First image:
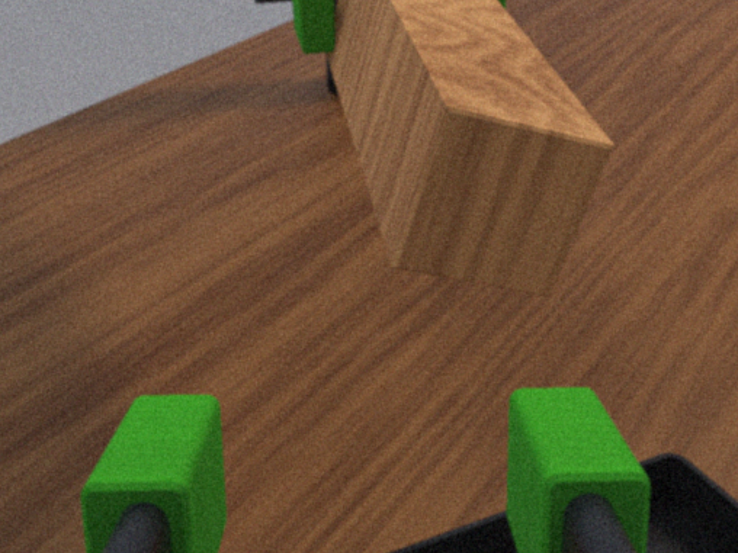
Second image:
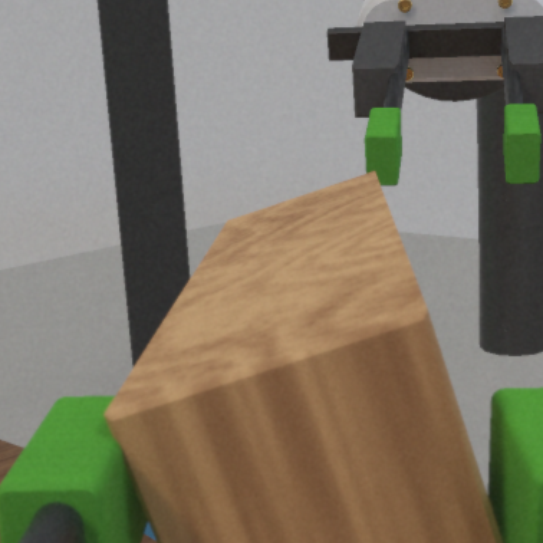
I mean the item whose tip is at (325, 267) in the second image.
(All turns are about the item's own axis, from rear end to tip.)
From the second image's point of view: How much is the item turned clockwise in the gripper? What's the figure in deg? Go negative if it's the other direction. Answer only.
-18
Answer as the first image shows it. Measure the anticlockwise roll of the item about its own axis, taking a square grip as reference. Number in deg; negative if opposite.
-18
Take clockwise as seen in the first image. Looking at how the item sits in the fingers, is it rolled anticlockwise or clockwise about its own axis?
clockwise
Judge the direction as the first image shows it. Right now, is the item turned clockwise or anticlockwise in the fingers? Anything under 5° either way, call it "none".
clockwise
